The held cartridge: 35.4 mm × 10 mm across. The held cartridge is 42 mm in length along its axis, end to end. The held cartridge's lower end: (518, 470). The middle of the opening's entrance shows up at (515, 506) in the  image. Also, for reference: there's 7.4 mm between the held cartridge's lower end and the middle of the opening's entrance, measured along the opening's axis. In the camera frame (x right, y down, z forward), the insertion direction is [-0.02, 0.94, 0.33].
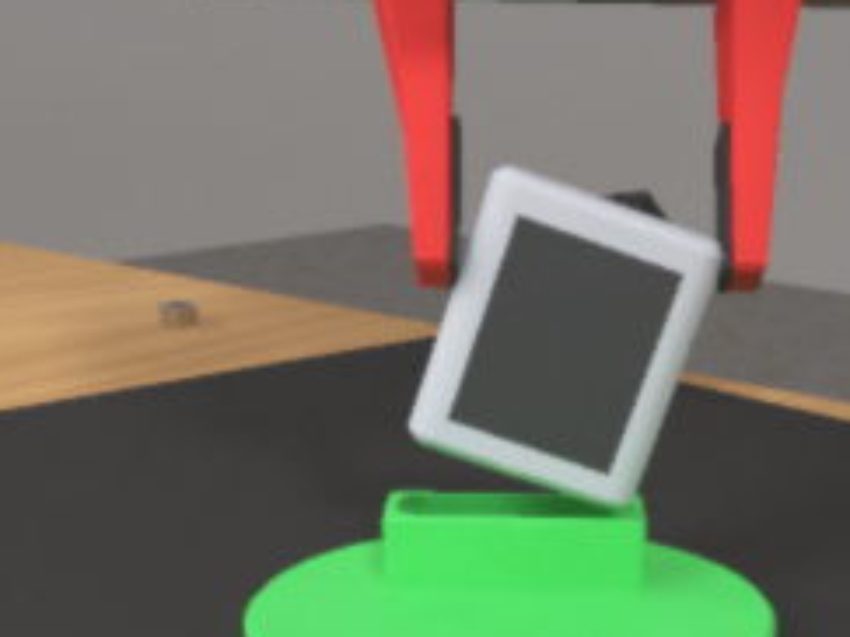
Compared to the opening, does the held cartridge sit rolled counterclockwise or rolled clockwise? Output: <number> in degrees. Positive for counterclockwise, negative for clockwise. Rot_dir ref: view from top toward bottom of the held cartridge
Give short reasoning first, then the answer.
Across its bottom, its midline runs from (415, 434) to (619, 505)
Matched to the opening, that would run from (415, 435) to (619, 504)
So it's rolled about 1° clockwise
=> -1
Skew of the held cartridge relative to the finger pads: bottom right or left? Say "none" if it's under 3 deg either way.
left
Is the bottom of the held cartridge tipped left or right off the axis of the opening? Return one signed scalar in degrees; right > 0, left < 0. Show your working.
Bottom at (518, 470)
30 mm back along its center line: (585, 283)
If it were straight, that would be at (519, 271)
The difference has a component of 65.3 px right
At about 6.85 px/mm, that's 65.3 / 6.85 = 9.5 mm
Its top leans asin(9.5 / 30) = 18° that way, so its bottom points left
=> -18
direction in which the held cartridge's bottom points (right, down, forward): [-0.34, 0.89, 0.30]
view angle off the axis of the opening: 73 deg
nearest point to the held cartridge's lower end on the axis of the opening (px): (515, 459)
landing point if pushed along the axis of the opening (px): (518, 517)
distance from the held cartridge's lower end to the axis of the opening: 5.9 mm
